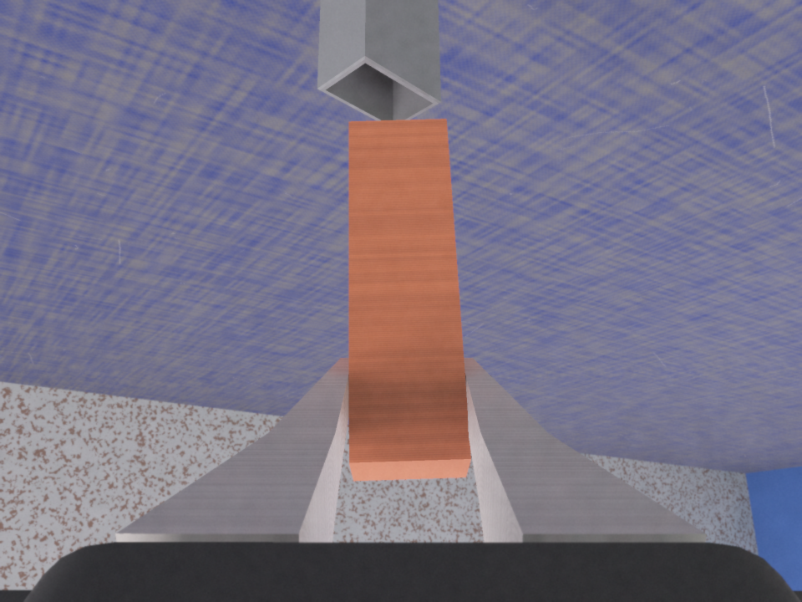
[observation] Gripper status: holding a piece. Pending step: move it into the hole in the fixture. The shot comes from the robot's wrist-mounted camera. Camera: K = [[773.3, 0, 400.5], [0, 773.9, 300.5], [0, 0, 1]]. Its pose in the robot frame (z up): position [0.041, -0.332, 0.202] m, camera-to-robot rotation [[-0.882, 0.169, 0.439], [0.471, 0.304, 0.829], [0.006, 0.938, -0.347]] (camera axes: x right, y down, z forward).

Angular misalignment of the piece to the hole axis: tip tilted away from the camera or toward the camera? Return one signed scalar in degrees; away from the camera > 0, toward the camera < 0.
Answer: 6
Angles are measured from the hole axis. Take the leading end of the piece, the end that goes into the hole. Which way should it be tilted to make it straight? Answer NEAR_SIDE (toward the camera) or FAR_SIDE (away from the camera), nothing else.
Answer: NEAR_SIDE
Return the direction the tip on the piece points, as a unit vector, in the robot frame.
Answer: [0.07, 0.08, -0.99]
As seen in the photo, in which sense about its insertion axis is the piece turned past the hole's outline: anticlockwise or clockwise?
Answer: anticlockwise
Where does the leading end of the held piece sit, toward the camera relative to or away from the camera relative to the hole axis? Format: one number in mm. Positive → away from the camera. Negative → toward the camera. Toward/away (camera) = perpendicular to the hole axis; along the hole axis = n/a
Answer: -2.1
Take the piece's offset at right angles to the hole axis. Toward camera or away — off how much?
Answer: 2.1 mm toward the camera.
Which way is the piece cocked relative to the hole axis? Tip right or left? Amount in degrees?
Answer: left, 1 deg
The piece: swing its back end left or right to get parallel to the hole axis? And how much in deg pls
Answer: left, 1 deg
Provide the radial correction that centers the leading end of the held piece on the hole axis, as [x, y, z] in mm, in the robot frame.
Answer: [4.5, -0.1, 0.0]
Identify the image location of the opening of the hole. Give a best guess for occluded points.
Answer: (380, 96)
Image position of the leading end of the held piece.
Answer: (397, 139)
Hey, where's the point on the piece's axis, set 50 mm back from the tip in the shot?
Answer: (405, 349)
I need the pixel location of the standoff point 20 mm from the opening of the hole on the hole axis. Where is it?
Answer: (379, 174)
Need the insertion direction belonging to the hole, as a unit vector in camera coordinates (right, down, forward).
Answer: [-0.01, -0.94, 0.35]
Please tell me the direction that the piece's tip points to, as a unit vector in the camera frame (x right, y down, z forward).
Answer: [-0.03, -0.90, 0.44]
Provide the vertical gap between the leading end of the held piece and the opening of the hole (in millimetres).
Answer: 12.5 mm
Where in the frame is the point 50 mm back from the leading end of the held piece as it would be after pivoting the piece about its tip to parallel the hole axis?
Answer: (399, 359)
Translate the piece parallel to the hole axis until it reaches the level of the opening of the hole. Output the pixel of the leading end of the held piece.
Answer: (397, 91)
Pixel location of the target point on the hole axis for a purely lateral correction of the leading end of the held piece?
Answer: (379, 144)
